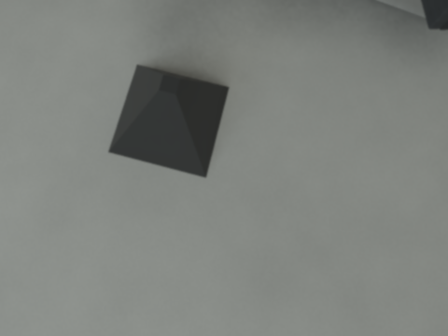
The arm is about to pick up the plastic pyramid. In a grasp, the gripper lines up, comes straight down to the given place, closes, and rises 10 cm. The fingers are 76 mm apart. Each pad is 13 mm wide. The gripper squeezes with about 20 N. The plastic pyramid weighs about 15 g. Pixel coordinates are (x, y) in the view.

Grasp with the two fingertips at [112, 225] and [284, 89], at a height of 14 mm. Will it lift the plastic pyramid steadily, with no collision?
No.
